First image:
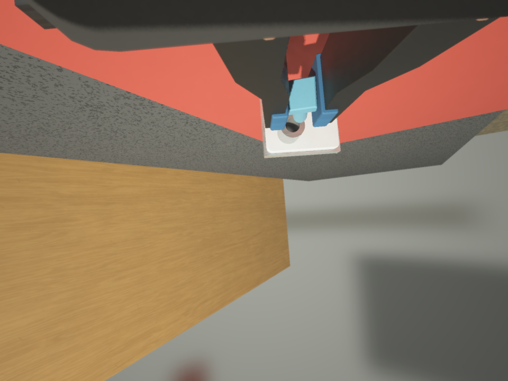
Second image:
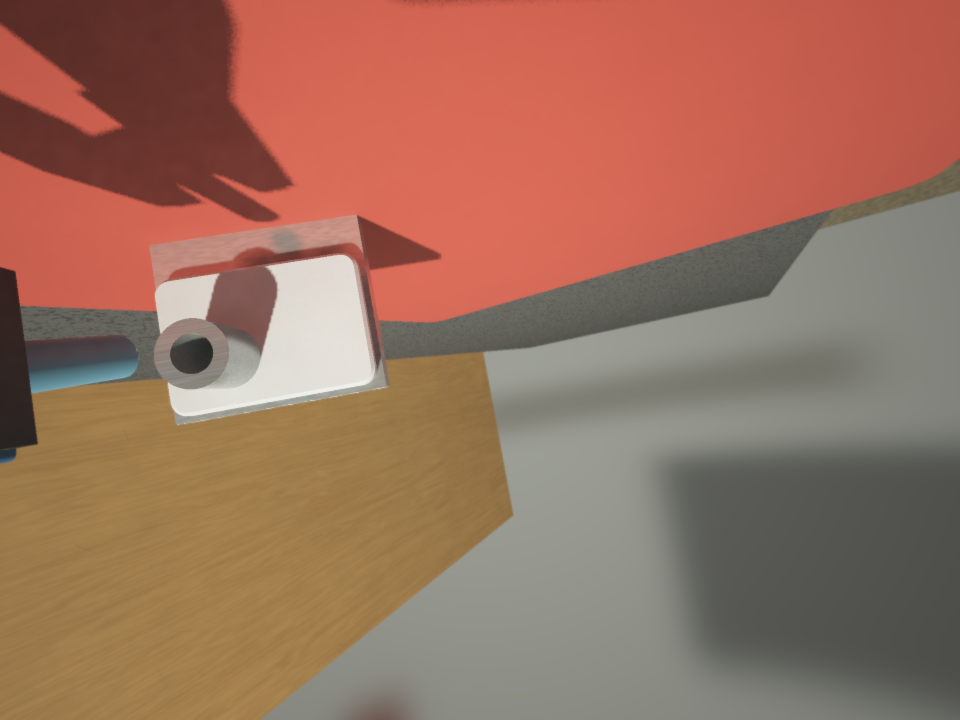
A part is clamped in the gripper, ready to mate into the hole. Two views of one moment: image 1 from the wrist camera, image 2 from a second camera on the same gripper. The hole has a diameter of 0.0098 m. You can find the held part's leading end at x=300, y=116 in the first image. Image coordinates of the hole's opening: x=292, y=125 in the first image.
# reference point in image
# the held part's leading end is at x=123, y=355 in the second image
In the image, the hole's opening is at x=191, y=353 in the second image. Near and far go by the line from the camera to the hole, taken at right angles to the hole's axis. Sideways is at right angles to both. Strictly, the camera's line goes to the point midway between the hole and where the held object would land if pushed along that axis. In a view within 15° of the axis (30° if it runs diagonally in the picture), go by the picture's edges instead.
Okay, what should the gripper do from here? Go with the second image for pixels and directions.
Swing the part's tail end 11.8 deg toward the top of the picture and 11.0 deg to the near side, pivoting on its leading end. Move the part 1.9 mm toward the top of the picture. Then push it straight in.
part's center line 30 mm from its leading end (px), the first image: x=300, y=100
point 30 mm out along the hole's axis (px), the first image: x=303, y=105
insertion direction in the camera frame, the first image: [-0.02, 0.06, 1.00]
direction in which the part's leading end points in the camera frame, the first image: [0.20, -0.11, 0.97]
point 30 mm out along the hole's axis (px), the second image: x=76, y=339
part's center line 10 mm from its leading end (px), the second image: x=62, y=363
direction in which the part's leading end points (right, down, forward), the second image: [0.14, -0.13, 0.98]
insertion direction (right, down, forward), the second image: [-0.07, 0.06, 1.00]
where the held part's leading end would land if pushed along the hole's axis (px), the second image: x=193, y=361
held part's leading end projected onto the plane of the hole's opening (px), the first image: x=292, y=128
